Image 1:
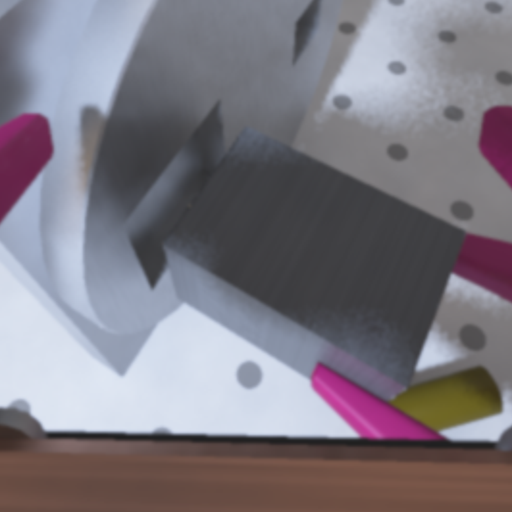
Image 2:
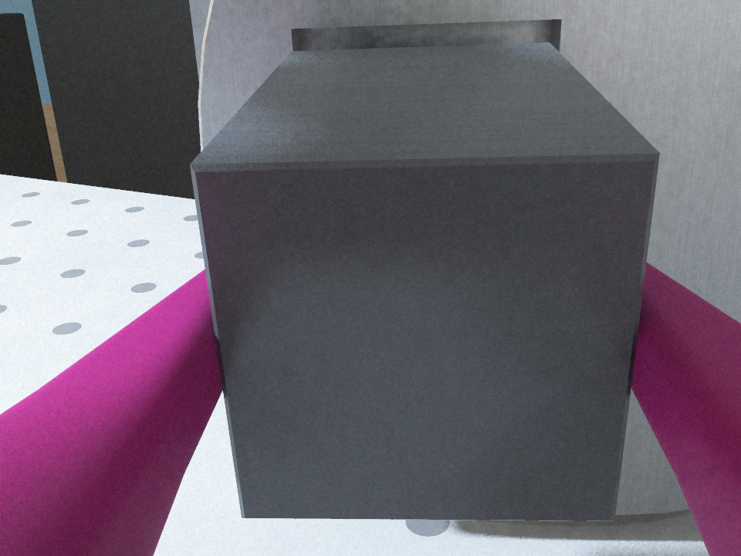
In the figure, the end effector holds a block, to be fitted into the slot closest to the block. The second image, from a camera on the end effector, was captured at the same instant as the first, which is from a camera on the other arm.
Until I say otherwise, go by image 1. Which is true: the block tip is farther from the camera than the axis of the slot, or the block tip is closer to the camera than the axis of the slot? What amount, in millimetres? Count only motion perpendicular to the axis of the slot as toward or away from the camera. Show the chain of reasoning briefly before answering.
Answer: Image 1: leading end at [208, 215], slot at [184, 198]
Image 2: leading end at [420, 169], slot at [426, 156]
Let g be the gap along the axis, d the offset away from image 1's camera, and s the offset downward in image 1
s ≈ 1.2 mm
In image 1 it looks 10.4 mm out along the axis: 0.94 g + 0.35 d = 10.4
In image 2 it looks 2.7 mm out along the axis: 0.24 g + 0.91 d + 0.33 s = 2.7
Solving: g = 11.2 mm, d = -0.4 mm
So: Closer, 0.4 mm
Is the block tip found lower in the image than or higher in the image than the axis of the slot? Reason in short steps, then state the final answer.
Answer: Leading end at [208, 215], slot at [184, 198]
Gap along the axis ≈ 11.3 mm
Pushed straight in, it lands at [182, 201]
Its miss has a component of 3.2 px down in the image
Scale that way ≈ 2.75 px/mm
Offset = 3.2 / 2.75 = 1.2 mm
So: Lower
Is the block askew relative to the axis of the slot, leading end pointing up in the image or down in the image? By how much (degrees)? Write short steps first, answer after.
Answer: Leading end at [208, 215]
50 mm back along its center line: [336, 285]
If it were straight, that would be at [337, 282]
The difference has a component of 2.8 px down in the image
At about 3.06 px/mm, that's 2.8 / 3.06 = 0.9 mm
Its tail end leans asin(0.9 / 50) = 1° that way, so its leading end points up in the image
So: Up, 1°
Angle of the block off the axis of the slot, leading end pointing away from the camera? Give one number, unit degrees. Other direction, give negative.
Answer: -2
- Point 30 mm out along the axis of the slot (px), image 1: [256, 236]
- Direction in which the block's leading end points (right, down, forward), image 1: [-0.86, -0.41, 0.31]
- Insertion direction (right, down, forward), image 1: [-0.86, -0.39, 0.34]
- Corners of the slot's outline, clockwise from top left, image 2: [291, 28], [561, 19], [547, 271], [309, 275]
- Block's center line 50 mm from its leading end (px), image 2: [421, 268]
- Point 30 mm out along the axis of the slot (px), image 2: [427, 195]
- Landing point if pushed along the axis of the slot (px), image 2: [420, 156]
